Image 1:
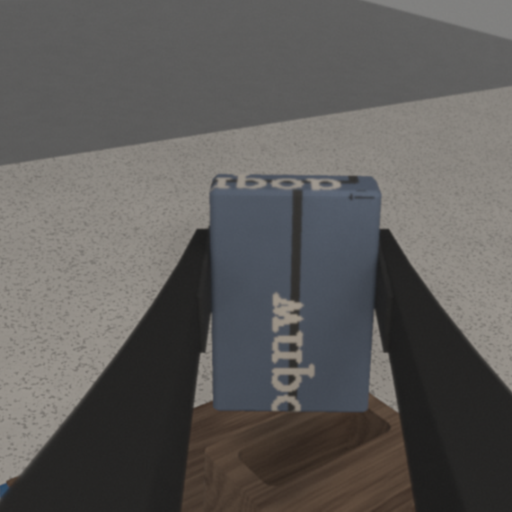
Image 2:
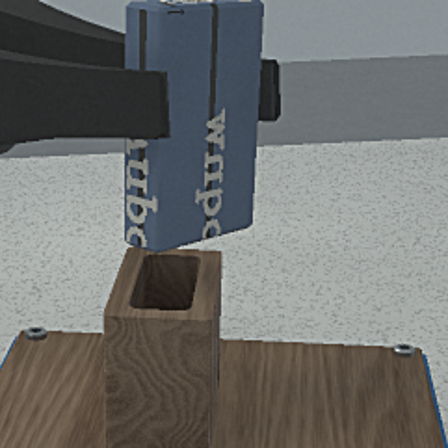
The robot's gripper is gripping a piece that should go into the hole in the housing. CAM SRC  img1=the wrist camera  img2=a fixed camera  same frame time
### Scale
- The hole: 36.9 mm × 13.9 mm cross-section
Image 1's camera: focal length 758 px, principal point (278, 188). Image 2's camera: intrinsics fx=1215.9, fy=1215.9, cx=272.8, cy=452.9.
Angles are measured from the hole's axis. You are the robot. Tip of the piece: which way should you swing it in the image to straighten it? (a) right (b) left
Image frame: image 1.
b

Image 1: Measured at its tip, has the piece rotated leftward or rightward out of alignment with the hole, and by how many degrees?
Rightward, 2.2°
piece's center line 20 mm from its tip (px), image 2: (193, 149)
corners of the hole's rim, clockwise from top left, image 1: (232, 453), (355, 398), (395, 427), (271, 490)
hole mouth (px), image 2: (166, 280)
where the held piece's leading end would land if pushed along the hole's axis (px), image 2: (189, 275)
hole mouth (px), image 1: (317, 440)
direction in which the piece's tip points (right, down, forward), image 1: [-0.02, 0.94, 0.34]

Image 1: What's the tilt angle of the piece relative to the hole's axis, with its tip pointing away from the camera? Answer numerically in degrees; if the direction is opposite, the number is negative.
0.9

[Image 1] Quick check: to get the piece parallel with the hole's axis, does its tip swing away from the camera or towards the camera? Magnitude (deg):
0.9 degrees towards

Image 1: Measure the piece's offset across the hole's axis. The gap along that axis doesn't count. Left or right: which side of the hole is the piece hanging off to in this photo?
left
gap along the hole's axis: 10 mm
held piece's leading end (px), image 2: (190, 235)
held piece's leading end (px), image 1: (290, 399)

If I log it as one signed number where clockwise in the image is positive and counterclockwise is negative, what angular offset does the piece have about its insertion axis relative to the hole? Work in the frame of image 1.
37.7°

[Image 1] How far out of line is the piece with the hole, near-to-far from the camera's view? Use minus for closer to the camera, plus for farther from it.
+1 mm

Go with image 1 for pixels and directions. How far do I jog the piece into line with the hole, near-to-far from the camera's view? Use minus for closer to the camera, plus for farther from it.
-1 mm
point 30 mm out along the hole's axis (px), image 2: (167, 152)
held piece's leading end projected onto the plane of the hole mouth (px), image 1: (287, 435)
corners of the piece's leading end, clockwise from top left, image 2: (127, 244), (220, 219), (249, 227), (157, 253)

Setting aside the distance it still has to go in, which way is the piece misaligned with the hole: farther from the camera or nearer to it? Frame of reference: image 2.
Farther
